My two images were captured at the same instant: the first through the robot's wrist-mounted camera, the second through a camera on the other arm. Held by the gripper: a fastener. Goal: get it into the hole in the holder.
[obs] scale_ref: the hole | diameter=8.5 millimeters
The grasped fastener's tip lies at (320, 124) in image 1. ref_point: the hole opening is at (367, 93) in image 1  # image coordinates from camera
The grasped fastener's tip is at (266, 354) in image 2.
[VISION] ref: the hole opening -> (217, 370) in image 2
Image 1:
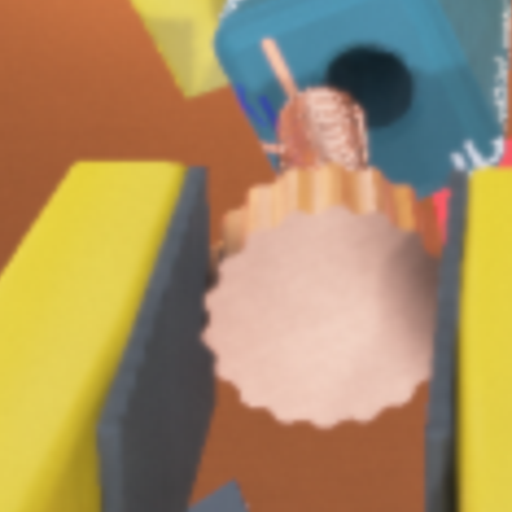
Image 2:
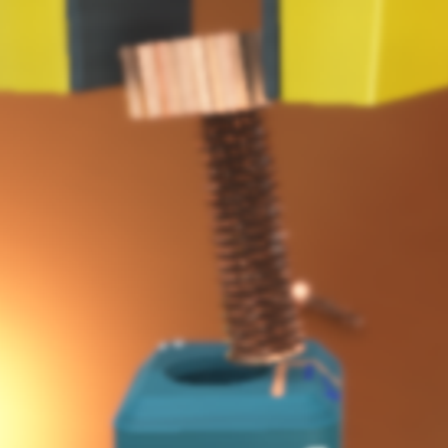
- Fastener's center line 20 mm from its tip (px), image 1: (326, 239)
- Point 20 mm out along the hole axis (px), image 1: (345, 205)
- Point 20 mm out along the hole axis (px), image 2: (211, 168)
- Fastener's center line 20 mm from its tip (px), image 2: (236, 154)
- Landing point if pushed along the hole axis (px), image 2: (266, 367)
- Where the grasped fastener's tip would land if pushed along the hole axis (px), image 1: (322, 117)

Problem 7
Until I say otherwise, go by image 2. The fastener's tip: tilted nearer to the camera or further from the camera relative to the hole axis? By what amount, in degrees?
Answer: 3° nearer

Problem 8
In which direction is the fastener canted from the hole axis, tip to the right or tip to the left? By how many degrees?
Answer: 7° right

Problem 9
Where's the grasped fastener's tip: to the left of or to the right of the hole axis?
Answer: Right

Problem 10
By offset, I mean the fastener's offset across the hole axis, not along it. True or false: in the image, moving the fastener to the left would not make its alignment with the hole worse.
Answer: True

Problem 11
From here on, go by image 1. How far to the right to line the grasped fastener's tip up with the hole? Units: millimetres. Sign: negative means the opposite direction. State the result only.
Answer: 3.5

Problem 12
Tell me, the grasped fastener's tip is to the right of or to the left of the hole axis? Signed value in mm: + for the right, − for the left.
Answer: -3.5
